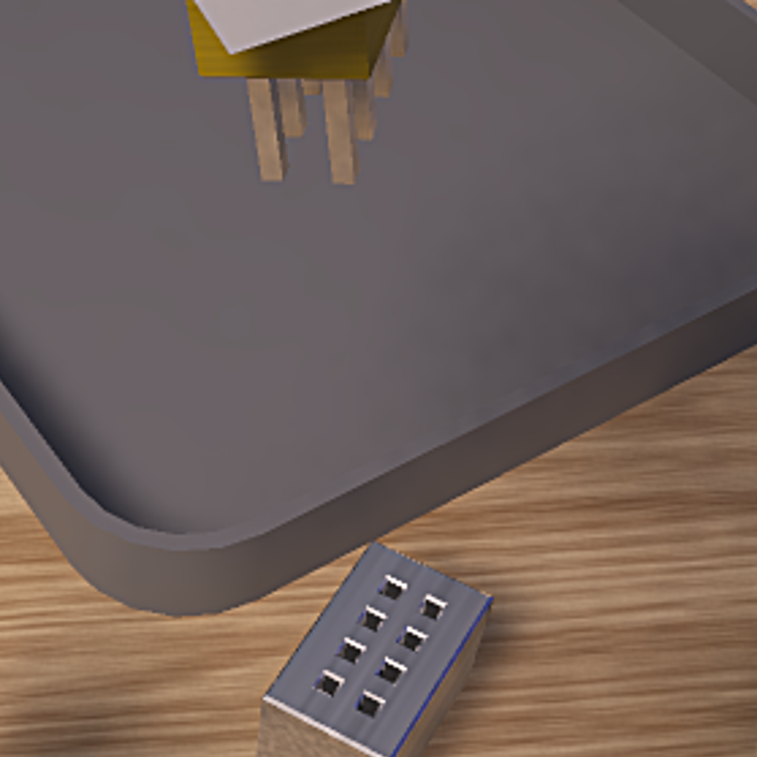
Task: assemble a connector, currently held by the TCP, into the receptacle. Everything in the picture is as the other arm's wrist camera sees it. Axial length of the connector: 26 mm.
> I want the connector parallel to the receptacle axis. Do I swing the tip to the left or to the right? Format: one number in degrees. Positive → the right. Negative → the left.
-11

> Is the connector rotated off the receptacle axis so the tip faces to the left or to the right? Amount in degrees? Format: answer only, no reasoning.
right, 11 deg

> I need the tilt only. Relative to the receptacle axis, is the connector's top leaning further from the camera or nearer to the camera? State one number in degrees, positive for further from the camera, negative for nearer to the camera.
+2

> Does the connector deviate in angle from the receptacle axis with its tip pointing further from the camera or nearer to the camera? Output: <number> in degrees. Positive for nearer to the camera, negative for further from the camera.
+2

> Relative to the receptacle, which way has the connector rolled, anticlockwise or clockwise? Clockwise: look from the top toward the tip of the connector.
anticlockwise

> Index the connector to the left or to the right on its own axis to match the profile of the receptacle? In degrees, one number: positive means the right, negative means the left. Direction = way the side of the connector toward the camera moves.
-14

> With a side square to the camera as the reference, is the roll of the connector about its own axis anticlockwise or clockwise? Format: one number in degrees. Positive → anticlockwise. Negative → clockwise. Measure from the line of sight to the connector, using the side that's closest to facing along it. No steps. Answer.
-17
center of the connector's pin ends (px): (337, 110)
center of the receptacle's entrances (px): (380, 644)
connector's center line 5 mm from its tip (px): (331, 45)
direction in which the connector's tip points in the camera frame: [0.17, 0.59, 0.79]
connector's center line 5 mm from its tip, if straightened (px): (344, 47)
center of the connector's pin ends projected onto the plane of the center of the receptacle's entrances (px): (281, 642)
